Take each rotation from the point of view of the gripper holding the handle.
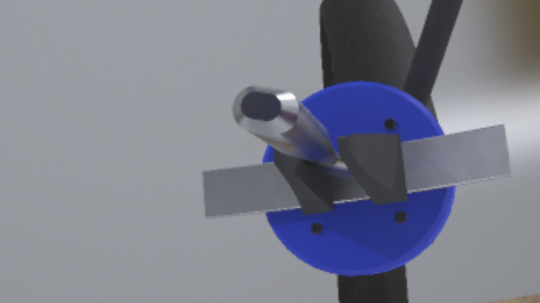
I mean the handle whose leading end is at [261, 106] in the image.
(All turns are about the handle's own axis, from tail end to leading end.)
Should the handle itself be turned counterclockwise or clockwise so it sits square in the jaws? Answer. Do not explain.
Clockwise
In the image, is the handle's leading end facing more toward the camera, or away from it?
Toward
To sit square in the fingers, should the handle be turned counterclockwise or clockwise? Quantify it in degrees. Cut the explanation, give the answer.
Clockwise, 17 degrees
